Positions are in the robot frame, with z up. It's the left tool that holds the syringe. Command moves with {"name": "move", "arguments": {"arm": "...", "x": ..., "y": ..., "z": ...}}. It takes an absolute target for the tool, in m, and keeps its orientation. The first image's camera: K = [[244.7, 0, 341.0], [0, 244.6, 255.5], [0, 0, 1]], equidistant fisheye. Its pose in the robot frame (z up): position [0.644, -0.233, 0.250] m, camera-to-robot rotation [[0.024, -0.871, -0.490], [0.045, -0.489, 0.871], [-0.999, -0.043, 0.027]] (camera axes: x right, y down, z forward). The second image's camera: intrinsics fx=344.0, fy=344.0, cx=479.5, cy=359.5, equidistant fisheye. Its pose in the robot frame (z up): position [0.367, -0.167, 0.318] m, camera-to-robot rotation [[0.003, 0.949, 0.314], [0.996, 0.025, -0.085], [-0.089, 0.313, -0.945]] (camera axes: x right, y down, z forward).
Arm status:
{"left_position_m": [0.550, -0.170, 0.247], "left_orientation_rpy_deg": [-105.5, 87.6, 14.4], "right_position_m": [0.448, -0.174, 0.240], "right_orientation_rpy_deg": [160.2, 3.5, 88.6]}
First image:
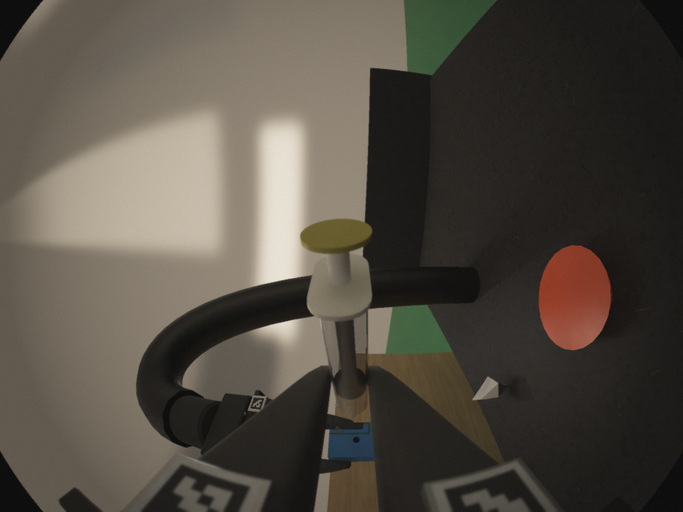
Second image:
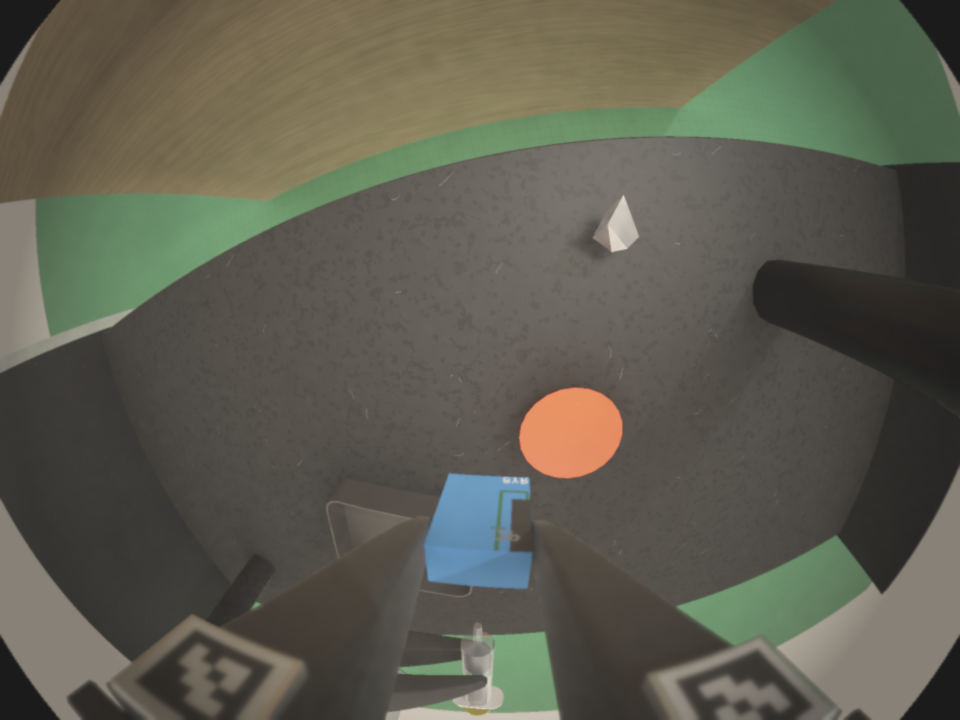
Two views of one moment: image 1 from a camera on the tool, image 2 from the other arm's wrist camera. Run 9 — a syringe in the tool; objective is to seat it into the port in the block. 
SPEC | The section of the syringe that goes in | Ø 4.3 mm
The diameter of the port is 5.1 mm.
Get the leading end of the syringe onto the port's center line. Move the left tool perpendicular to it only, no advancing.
{"name": "move", "arguments": {"arm": "left", "x": 0.550, "y": -0.168, "z": 0.247}}
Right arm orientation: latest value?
[160.2, 3.5, 88.6]
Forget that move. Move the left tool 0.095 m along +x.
{"name": "move", "arguments": {"arm": "left", "x": 0.645, "y": -0.170, "z": 0.247}}
